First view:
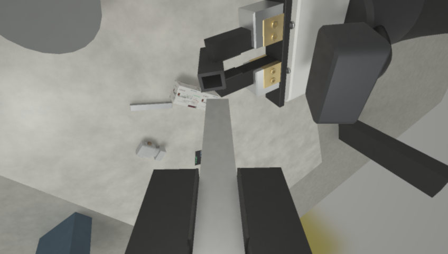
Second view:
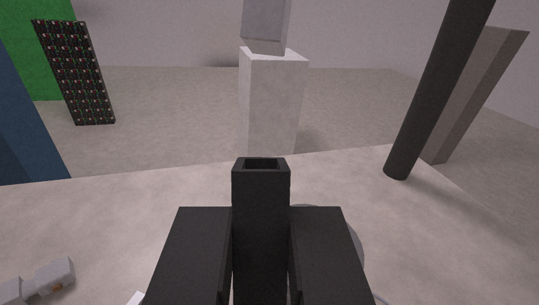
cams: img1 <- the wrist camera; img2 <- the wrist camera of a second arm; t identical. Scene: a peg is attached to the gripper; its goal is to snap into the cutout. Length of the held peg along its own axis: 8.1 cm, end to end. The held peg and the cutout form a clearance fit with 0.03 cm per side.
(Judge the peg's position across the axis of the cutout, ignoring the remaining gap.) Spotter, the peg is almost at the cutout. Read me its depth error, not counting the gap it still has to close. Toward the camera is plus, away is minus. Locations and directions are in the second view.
+3.0 mm
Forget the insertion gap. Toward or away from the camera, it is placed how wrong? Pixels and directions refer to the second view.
Too much toward the camera
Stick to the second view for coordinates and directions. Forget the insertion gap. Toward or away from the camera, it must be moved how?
Away from the camera
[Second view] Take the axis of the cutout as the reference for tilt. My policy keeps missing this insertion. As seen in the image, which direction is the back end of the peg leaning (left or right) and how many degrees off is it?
Right, 6.9 degrees
